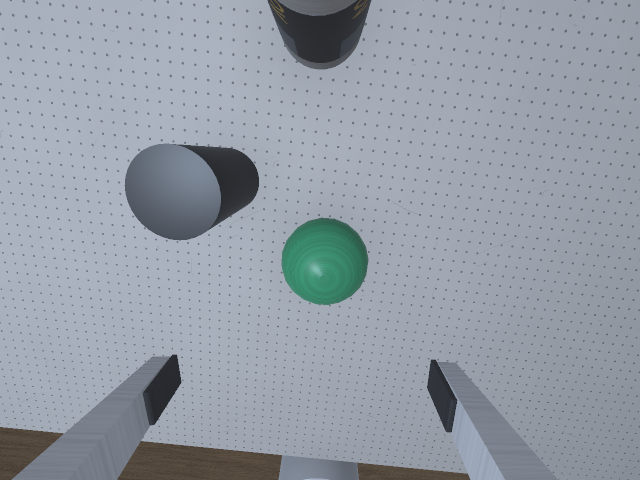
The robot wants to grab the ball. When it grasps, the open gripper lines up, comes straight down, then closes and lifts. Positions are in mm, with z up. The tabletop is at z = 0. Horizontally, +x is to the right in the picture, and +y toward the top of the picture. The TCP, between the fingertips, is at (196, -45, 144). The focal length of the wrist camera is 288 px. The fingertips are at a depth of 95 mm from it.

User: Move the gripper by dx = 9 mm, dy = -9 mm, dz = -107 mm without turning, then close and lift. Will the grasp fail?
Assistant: No

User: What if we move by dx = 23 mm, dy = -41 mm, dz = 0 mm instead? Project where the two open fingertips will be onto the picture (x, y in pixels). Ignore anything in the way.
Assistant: (256, 461) and (479, 467)

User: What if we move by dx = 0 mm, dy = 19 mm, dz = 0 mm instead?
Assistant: (172, 318) and (435, 323)
